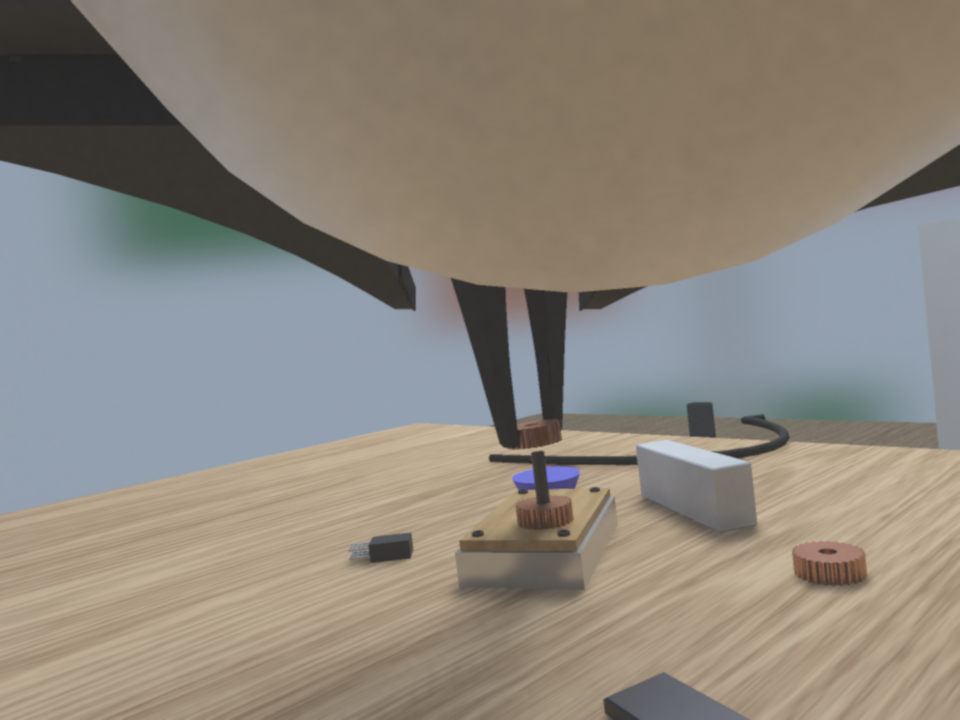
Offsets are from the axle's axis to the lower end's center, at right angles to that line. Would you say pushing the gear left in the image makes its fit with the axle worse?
Yes
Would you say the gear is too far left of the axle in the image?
Yes
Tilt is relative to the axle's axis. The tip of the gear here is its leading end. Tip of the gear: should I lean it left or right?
Left.
